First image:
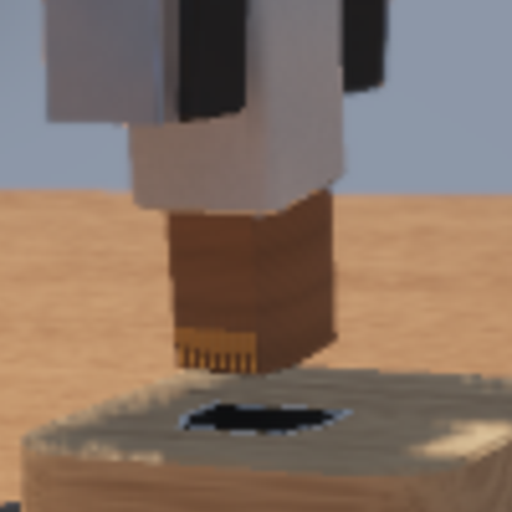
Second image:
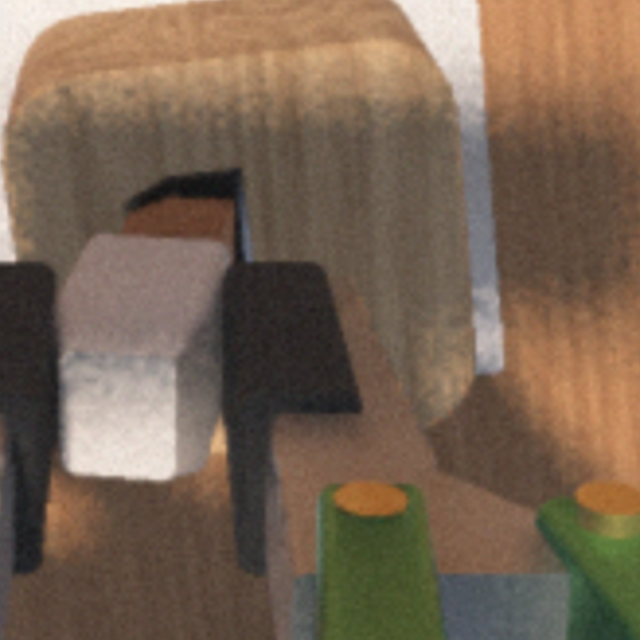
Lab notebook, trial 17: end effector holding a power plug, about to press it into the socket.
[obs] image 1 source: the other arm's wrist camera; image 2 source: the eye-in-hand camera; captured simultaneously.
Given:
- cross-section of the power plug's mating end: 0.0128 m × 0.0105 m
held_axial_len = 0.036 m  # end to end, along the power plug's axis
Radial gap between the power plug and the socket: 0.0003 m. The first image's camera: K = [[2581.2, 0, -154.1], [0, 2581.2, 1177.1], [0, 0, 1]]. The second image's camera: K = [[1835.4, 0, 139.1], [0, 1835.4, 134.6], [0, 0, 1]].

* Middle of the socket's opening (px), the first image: [256, 419]
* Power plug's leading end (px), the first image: [247, 355]
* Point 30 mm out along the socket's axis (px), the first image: [264, 74]
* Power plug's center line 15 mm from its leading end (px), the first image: [238, 189]
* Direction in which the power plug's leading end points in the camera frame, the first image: [0.14, 0.82, 0.56]
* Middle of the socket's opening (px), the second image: [189, 242]
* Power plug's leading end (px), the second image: [181, 257]
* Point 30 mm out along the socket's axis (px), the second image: [198, 358]
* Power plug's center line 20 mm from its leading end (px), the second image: [149, 336]
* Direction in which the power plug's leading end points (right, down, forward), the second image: [0.16, -0.29, 0.94]
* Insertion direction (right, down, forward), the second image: [0.00, -0.28, 0.96]
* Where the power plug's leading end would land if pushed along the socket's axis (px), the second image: [180, 237]
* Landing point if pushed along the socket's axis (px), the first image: [246, 420]
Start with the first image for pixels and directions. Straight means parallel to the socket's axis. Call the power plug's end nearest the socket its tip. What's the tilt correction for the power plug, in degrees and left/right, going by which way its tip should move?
4.2° left
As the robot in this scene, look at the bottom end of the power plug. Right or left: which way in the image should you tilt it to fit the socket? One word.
left
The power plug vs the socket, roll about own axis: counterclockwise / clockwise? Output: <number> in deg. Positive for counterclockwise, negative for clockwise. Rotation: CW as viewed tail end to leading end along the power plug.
-7.1
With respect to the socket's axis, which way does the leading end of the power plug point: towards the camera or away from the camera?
Away
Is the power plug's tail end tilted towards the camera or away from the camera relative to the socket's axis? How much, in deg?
8.5° towards
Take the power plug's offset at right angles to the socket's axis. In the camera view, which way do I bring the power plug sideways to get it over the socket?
To the right
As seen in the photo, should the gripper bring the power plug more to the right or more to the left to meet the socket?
It should bring it more to the right.
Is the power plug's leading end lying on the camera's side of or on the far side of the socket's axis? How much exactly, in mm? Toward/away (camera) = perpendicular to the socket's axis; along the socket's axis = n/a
0.5 mm to the camera's side
